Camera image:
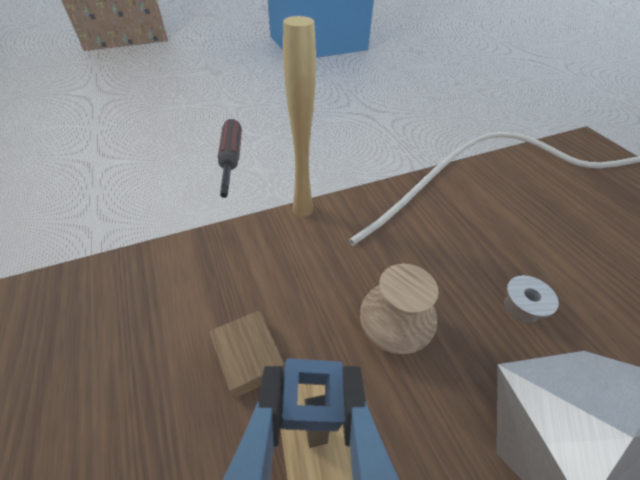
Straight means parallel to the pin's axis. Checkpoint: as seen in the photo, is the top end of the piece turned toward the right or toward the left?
right
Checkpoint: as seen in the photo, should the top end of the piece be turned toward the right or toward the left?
left
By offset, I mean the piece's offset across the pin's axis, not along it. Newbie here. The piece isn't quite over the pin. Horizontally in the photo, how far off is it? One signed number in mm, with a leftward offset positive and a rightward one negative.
+3.0 mm
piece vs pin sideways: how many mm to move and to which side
3.0 mm, right
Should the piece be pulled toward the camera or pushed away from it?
pushed
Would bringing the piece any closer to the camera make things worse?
Yes
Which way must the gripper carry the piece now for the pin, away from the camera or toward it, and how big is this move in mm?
Away from the camera, 0.6 mm.
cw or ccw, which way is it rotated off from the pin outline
cw
